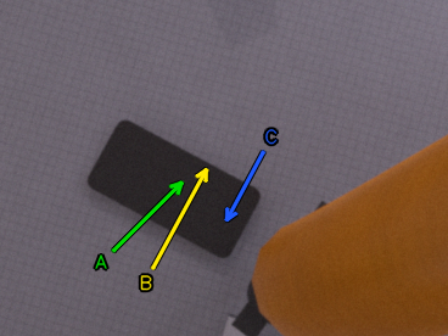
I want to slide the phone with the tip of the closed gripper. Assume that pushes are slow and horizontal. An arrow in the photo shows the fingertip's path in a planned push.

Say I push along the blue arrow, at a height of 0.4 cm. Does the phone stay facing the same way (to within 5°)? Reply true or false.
false
